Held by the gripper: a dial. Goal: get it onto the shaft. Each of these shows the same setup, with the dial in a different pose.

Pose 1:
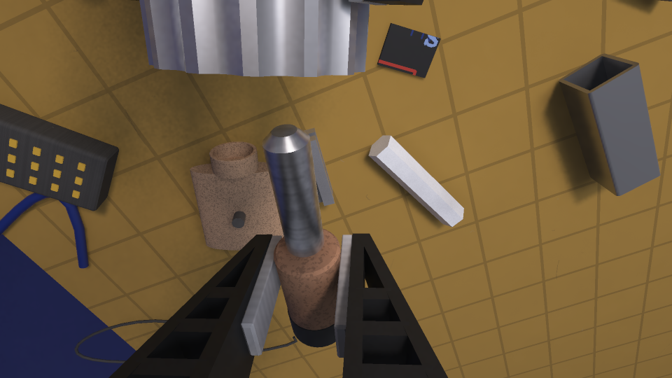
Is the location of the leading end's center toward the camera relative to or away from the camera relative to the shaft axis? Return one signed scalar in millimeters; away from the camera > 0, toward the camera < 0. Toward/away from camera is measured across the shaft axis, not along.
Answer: -0.8
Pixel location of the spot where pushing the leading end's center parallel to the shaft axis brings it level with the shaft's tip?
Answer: (276, 134)

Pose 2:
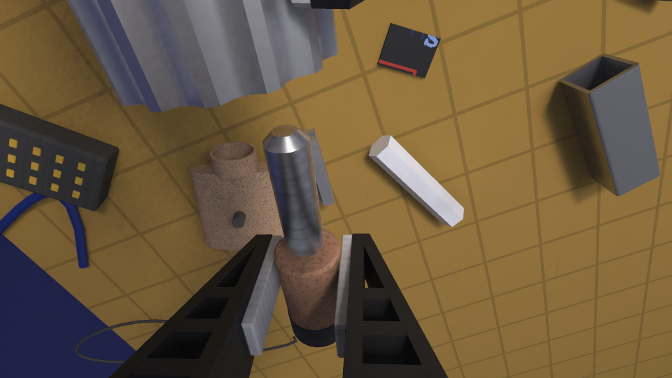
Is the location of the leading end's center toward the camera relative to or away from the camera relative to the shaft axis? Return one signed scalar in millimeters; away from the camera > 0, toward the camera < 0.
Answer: -2.4
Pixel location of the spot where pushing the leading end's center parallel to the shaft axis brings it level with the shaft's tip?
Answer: (252, 144)

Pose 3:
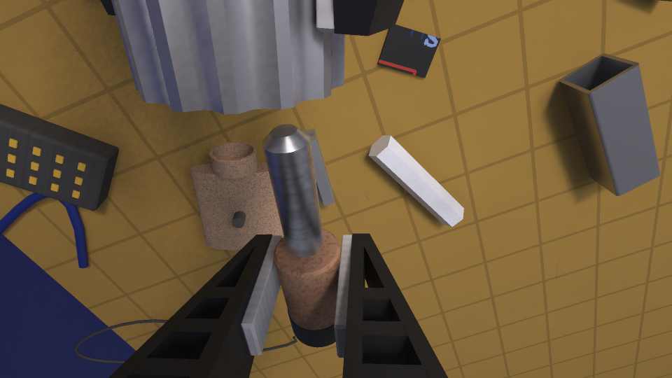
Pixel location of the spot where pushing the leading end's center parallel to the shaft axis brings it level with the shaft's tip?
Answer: (258, 133)

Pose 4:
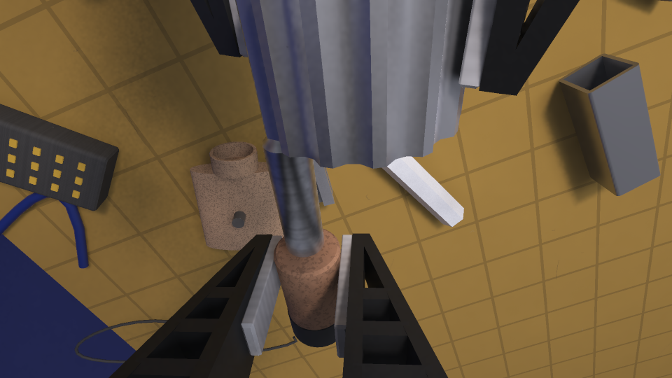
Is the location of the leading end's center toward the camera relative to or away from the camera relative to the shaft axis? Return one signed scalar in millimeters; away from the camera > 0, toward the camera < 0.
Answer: -3.1
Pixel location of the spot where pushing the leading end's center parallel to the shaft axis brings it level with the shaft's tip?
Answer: (361, 131)

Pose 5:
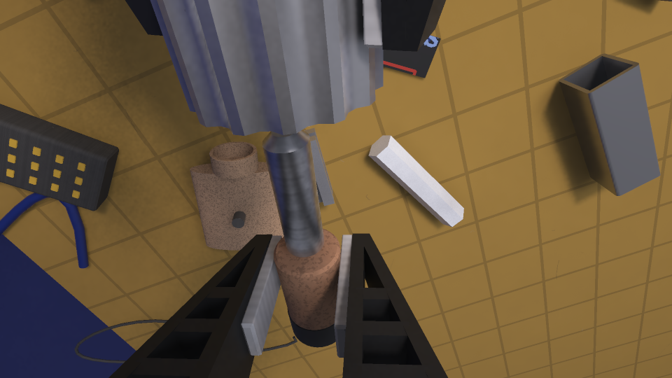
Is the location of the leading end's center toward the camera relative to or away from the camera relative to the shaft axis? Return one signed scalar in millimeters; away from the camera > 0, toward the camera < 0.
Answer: 0.4
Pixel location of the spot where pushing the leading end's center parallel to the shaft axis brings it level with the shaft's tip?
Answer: (294, 127)

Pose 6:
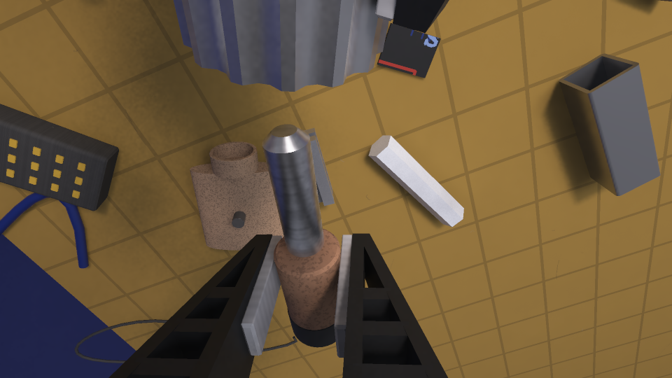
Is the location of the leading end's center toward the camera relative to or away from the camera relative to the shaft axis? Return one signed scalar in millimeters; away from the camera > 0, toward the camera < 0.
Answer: 3.9
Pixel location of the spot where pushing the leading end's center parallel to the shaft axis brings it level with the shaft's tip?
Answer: (299, 117)

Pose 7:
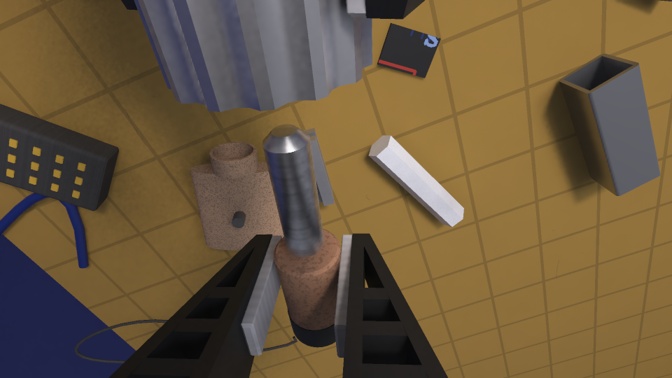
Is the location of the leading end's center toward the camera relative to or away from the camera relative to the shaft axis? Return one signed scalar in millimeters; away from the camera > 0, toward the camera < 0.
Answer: 0.0
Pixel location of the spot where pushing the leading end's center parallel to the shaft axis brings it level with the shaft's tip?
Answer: (284, 130)

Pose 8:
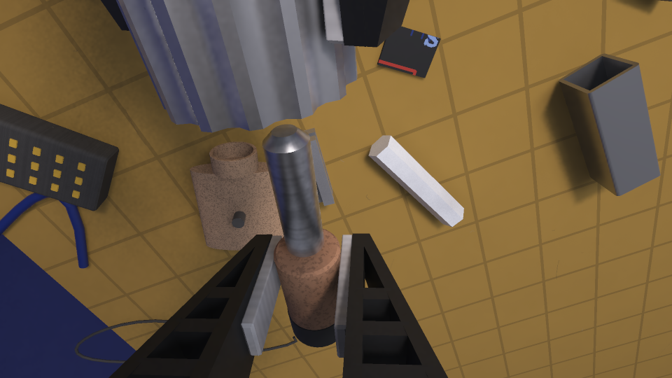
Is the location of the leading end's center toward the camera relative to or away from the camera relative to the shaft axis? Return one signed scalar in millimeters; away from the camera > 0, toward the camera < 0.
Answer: 1.5
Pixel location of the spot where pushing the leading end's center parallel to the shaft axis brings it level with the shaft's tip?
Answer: (271, 128)
